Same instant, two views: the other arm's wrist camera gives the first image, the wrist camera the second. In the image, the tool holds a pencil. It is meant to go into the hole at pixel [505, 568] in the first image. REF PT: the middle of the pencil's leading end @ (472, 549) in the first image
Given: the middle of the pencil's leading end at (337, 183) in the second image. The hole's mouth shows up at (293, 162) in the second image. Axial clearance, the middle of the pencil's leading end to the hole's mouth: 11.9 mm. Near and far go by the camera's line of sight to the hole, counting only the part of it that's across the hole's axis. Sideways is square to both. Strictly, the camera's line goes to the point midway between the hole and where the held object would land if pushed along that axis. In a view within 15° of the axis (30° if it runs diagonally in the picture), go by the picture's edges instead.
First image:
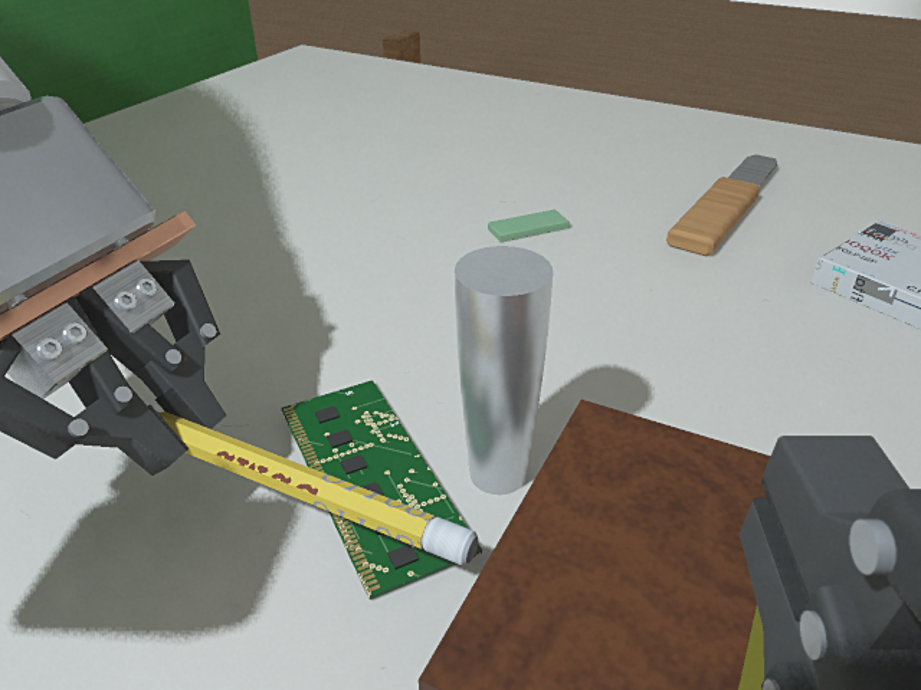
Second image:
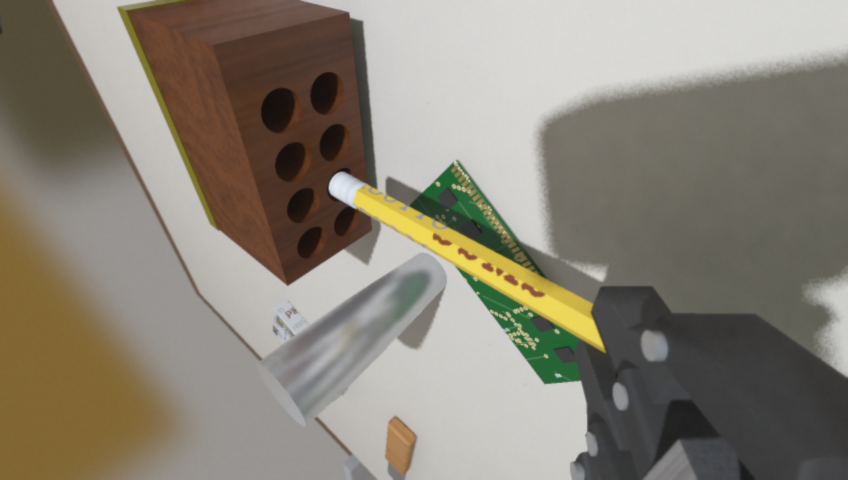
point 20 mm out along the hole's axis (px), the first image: (429, 537)
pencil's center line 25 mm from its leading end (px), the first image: (386, 515)
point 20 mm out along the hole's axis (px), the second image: (332, 184)
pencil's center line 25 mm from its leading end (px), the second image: (390, 212)
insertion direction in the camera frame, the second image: [-0.75, -0.43, 0.50]
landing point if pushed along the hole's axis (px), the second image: (315, 171)
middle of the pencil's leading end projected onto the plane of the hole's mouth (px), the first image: (516, 567)
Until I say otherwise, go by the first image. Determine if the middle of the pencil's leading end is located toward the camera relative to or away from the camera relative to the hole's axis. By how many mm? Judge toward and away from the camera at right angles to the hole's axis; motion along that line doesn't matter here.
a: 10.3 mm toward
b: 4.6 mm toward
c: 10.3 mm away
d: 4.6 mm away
c
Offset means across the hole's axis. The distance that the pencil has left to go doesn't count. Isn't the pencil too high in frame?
Yes
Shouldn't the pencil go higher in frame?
No
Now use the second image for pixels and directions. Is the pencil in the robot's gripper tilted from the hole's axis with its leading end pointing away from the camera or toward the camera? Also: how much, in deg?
0 deg
